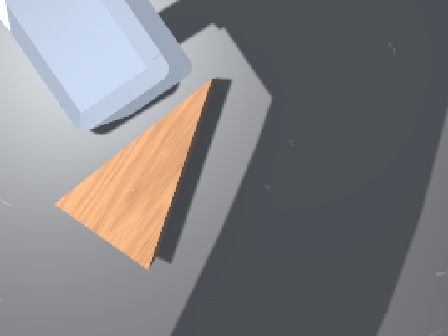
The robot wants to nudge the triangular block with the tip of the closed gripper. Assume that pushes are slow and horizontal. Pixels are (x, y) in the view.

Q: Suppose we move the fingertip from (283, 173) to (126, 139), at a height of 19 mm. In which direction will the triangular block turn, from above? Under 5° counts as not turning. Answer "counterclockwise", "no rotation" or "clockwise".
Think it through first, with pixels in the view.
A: In the view, it goes mostly left.
The center of mass is at (142, 180).
The push's line passes above the center of mass.
Pushing left, above the center of mass, turns it counterclockwise.
Answer: counterclockwise
